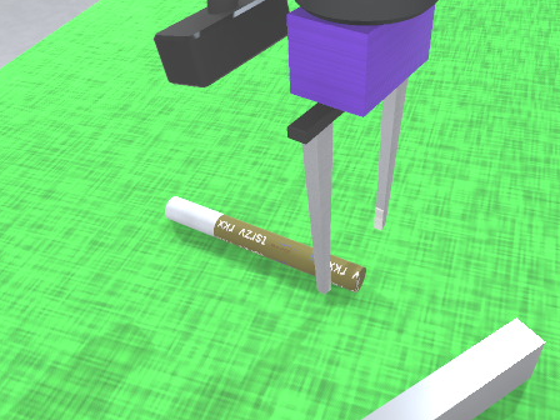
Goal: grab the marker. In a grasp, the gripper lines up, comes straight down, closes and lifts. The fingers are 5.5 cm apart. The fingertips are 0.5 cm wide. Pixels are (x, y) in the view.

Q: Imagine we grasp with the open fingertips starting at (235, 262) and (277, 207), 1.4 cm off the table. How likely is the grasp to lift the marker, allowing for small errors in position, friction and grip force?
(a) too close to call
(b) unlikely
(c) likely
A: b
